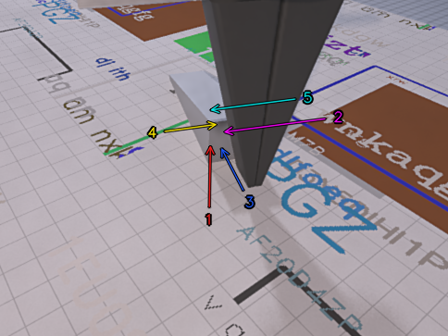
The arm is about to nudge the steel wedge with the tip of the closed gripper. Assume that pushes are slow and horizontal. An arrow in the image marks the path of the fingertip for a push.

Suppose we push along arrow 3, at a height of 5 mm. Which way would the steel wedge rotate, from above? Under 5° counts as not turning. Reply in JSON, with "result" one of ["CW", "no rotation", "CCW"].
{"result": "no rotation"}
